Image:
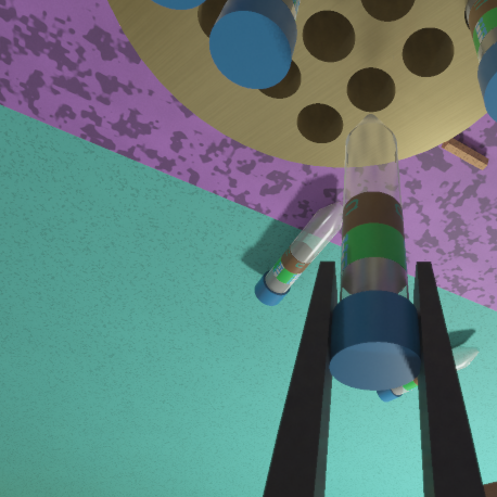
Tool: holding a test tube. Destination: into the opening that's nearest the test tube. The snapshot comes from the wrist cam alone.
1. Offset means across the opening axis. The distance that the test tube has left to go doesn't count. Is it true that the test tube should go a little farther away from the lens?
Yes

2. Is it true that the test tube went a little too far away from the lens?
No

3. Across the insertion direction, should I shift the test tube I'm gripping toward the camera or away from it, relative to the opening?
I should shift it away from the camera.
